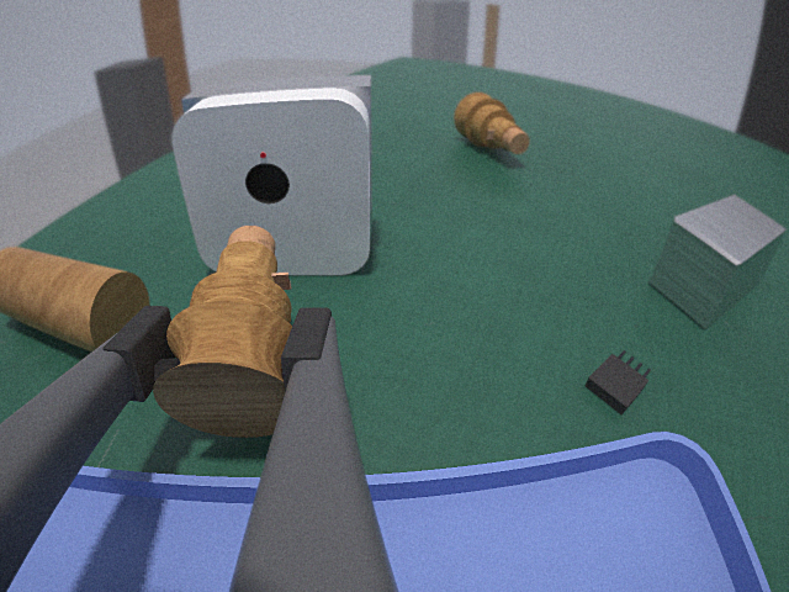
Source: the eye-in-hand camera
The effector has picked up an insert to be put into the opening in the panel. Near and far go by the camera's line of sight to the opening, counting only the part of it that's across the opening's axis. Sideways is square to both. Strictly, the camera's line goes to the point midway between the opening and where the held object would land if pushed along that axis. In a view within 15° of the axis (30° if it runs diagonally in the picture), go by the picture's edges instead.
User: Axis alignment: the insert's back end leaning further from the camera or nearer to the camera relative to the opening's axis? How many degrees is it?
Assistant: further, 4°
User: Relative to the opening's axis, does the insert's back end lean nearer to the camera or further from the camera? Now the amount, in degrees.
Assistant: further, 4°
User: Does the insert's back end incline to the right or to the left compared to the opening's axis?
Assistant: right
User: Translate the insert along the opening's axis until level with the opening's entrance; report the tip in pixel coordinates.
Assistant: (270, 201)
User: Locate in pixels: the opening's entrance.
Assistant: (267, 183)
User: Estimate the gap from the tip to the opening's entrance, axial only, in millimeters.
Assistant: 25.6 mm
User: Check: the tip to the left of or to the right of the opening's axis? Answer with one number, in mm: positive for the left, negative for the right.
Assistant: -3.3
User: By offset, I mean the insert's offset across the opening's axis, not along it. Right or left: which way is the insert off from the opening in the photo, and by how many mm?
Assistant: Right, 3.3 mm
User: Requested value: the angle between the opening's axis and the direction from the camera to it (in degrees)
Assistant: 29°
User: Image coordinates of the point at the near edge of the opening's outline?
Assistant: (275, 165)
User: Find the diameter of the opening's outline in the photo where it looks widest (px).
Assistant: 45 px
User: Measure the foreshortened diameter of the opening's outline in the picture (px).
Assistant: 40 px
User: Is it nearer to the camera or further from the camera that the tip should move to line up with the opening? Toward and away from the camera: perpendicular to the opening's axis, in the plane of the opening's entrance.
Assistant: nearer
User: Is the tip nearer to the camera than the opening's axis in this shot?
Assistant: no
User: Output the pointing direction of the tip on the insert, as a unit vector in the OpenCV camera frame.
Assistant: [-0.09, -0.72, 0.69]
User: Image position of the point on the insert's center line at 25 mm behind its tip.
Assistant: (240, 309)
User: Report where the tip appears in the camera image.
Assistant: (252, 243)
